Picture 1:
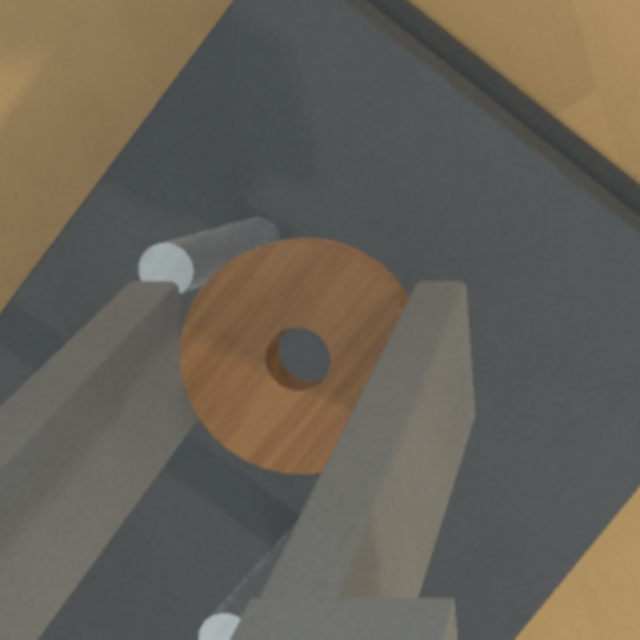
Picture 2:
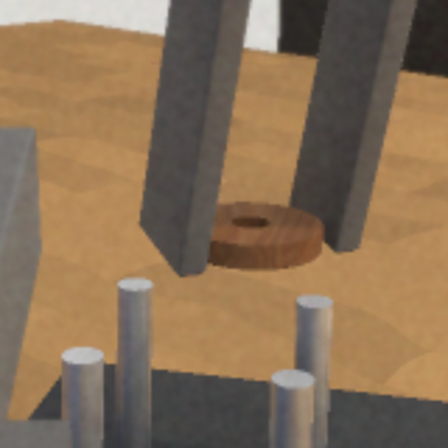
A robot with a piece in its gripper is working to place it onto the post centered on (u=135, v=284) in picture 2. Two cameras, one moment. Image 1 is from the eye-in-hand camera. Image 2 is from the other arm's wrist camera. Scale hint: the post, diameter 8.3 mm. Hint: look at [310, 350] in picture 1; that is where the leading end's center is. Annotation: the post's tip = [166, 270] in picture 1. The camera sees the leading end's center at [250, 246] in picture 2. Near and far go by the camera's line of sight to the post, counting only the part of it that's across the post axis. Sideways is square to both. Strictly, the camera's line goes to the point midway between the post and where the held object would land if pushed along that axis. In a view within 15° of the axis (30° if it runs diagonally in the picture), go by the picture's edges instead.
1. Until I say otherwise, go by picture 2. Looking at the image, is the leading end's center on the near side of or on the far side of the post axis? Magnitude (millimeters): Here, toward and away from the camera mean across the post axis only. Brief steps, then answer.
Picture 2: leading end at [250, 246], post at [135, 284]
Picture 1: leading end at [310, 350], post at [166, 270]
Let g be the gap along the axis, d the offset away from picture 2's camera, and s the offset to the right in picture 2
s ≈ 26.4 mm
In picture 2 it looks 8.8 mm out along the axis: 0.94 g + 0.35 d - 0.02 s = 8.8
In picture 1 it looks -14.3 mm out along the axis: 0.41 g - 0.65 d - 0.64 s = -14.3
Solving: g = 9.2 mm, d = 1.8 mm
Answer: Far side, 1.8 mm
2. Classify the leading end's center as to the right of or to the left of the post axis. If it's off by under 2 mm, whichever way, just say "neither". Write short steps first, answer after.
Leading end at [250, 246], post at [135, 284]
Gap along the axis ≈ 9.2 mm
Pushed straight on, it lands at [248, 284]
Its miss has a component of 113.7 px right
Scale that way ≈ 4.3 px/mm
Offset = 113.7 / 4.3 = 26.4 mm
Answer: Right
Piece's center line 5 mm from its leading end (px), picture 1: [299, 358]
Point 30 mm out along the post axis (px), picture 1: [68, 302]
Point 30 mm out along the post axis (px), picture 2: [136, 158]
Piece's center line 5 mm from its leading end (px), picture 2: [250, 225]
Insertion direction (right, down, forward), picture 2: [-0.02, 0.98, 0.18]
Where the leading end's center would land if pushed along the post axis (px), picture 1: [328, 338]
